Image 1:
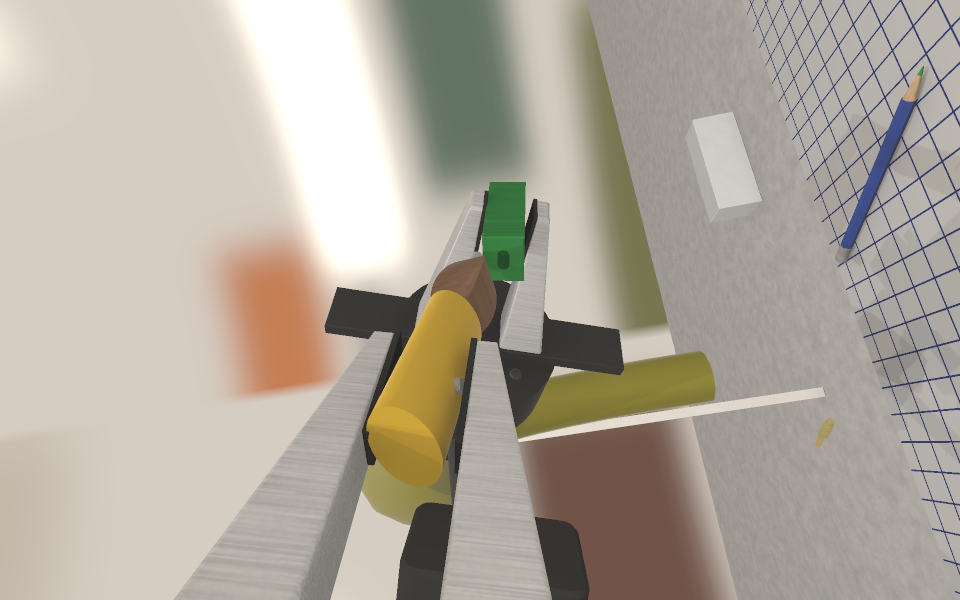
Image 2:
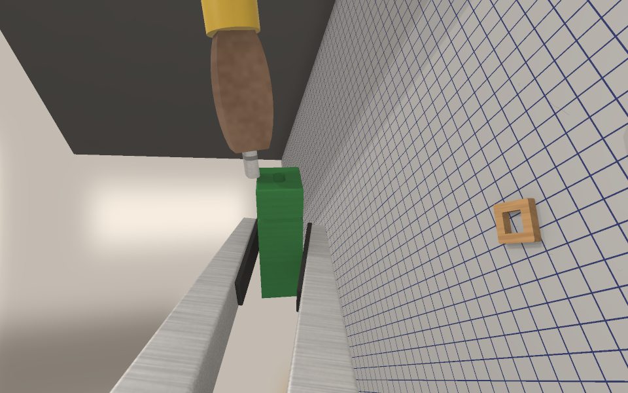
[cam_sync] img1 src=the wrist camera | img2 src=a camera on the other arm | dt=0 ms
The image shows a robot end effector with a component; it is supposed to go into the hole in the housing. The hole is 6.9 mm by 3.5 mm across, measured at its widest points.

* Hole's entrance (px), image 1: (503, 260)
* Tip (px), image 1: (478, 261)
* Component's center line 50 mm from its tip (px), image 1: (440, 358)
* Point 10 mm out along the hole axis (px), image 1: (501, 279)
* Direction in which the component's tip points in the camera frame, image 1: [0.16, -0.48, 0.86]
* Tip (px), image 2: (252, 175)
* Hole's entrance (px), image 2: (279, 177)
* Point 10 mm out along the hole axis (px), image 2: (278, 142)
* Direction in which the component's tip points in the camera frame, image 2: [0.07, 0.95, 0.32]
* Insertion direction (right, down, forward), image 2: [-0.03, 0.89, 0.45]
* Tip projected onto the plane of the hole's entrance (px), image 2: (252, 178)
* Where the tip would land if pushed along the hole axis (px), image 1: (479, 260)

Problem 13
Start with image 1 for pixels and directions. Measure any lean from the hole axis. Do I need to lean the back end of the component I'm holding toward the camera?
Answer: No.

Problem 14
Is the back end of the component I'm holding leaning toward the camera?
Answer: Yes.

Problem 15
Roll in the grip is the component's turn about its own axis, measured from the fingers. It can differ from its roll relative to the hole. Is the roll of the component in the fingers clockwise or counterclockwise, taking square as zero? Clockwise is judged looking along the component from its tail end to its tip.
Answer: Counterclockwise

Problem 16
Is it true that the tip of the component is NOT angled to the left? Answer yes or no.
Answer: yes

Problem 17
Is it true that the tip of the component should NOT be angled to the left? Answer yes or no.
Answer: no

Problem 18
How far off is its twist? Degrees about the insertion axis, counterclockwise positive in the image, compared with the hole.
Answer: +17

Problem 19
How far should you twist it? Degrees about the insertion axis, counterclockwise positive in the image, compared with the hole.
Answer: -17

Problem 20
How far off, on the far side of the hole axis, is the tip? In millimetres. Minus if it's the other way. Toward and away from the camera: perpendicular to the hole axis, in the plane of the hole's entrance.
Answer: 0.9

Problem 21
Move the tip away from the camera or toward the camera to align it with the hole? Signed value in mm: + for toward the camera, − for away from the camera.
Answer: 0.9
